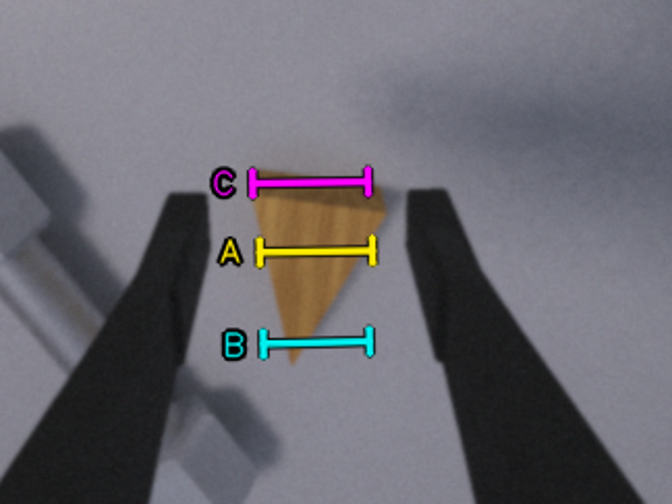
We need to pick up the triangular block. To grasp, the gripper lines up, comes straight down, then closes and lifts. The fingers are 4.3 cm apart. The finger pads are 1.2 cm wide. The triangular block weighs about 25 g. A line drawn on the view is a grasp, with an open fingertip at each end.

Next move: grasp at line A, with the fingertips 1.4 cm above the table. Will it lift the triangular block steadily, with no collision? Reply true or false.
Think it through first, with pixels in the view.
Open fingertips: (259, 252) and (372, 250)
Way in: clear.
The fingers overlap it by 1.0 cm from their tips.
Width at the pads: 3.6 cm
Once gripped, the pads press on it about 20° from head-on.
Weight: about 25 g
Center of mass: (309, 245), 0.2 cm horizontally from the middle of where it's gripped
The pads can hold that.
Answer: true
